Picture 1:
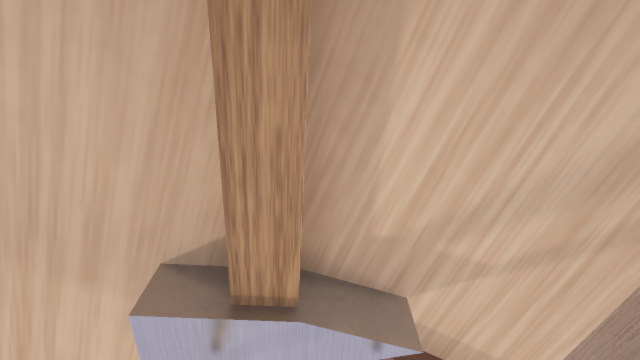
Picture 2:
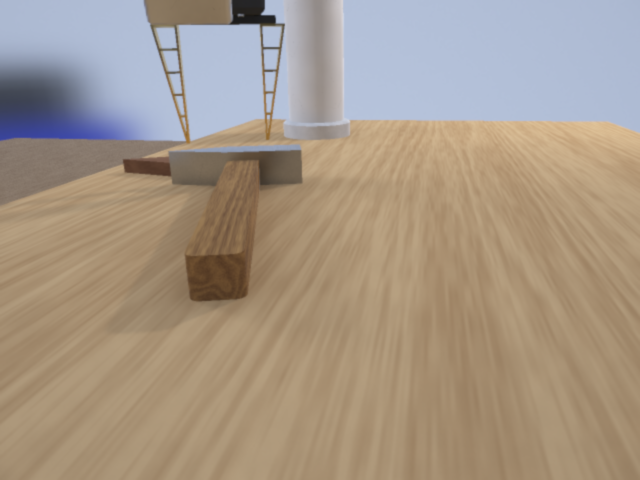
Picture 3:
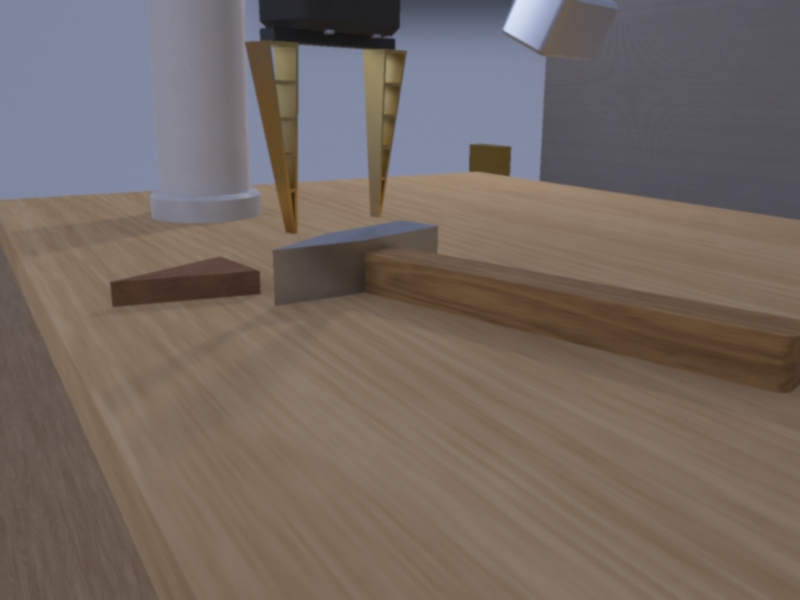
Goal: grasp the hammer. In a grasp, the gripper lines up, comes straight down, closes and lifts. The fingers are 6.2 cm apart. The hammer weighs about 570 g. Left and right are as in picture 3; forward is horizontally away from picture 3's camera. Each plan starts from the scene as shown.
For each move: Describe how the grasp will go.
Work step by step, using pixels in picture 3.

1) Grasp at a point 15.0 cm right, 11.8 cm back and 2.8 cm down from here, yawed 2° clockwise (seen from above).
Open fingertips: [670, 371] and [728, 331]
Their height above the table: 0.5 cm
Way in: clear.
The fingers overlap it by 1.5 cm from their tips.
Width at the pads: 2.4 cm
Once gripped, the pads press on it head-on.
Weight: about 570 g
Center of mass: [384, 262], 17.1 cm horizontally from the middle of where it's gripped
That's more twist than the pads can resist.
Answer: It swings in the fingers, since they grip too far from its center of mass.

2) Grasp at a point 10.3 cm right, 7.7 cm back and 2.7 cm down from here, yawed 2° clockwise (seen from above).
Open fingertips: [521, 333] and [592, 303]
Their height above the table: 0.6 cm
Way in: clear.
The fingers overlap it by 1.5 cm from their tips.
Width at the pads: 2.4 cm
Once gripped, the pads press on it head-on.
Weight: about 570 g
Center of mass: [384, 262], 10.9 cm horizontally from the middle of where it's gripped
That's more twist than the pads can resist.
Answer: It swings in the fingers, since they grip too far from its center of mass.
